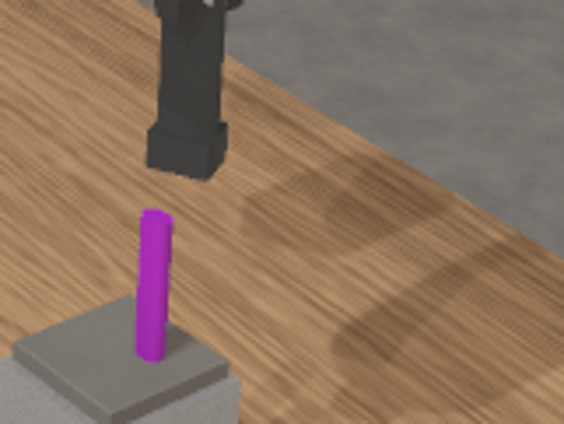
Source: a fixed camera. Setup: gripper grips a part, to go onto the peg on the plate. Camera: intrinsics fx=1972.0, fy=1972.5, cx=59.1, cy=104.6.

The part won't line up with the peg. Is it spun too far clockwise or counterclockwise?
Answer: It's spun 27° too far counterclockwise.
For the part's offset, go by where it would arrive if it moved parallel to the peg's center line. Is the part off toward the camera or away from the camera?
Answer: toward the camera
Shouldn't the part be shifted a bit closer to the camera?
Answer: No
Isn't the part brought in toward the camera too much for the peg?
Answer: Yes
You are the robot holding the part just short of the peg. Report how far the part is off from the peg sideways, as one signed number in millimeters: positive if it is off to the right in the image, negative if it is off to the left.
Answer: +6.2 mm
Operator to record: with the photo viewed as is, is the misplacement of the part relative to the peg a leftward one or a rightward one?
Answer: Rightward
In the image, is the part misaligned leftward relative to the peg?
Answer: No
